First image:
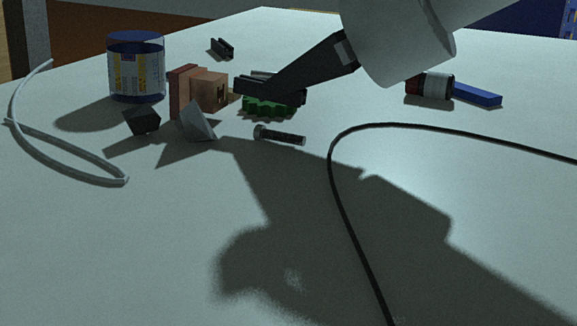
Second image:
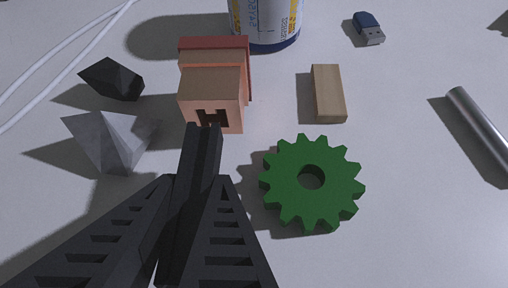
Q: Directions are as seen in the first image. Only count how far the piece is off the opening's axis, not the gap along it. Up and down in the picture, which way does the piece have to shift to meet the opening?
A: Down
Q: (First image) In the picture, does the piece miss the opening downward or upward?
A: It misses upward in the picture.
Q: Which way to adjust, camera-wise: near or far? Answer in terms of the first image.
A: Far.
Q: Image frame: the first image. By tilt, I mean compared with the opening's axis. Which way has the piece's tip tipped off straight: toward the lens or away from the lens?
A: Away from the lens, by 2°.
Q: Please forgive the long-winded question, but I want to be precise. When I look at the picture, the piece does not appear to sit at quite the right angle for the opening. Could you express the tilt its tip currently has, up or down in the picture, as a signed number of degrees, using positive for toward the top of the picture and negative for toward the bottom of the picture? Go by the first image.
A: +4°
